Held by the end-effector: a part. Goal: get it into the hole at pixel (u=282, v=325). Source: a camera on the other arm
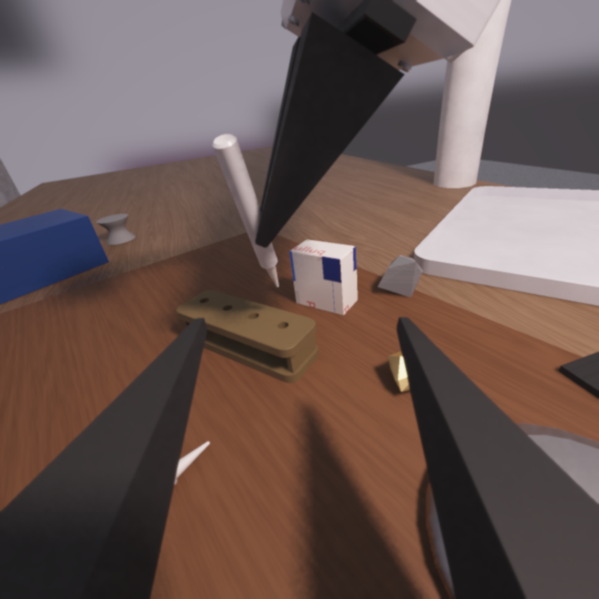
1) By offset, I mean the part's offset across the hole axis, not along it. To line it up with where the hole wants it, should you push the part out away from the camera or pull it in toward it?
Pull in
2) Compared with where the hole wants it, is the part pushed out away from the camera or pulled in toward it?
Pushed out
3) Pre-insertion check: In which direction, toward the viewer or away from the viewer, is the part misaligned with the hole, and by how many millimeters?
Away from the viewer, 8.3 mm
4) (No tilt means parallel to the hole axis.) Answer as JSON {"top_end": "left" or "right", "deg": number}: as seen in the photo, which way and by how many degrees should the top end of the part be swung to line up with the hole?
{"top_end": "right", "deg": 7}
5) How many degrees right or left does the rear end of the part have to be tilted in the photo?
7° right.
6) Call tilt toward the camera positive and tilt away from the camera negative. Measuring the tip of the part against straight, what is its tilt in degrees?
-20°
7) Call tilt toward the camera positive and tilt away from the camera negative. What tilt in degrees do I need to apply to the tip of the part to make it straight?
+20°
